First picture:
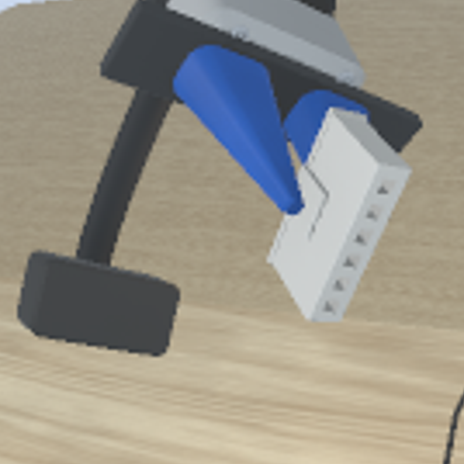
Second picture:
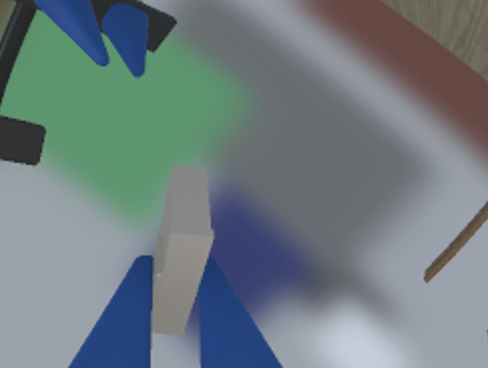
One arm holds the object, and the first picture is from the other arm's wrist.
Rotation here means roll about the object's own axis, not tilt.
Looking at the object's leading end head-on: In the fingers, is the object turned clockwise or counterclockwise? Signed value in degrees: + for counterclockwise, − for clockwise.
9
